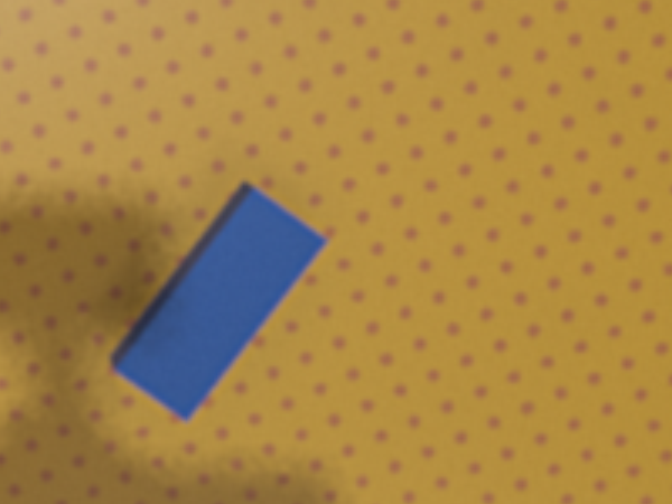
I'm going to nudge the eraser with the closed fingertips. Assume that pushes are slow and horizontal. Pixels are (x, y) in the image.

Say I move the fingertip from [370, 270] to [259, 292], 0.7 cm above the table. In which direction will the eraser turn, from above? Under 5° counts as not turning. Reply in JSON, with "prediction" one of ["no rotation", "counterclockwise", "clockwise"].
{"prediction": "counterclockwise"}
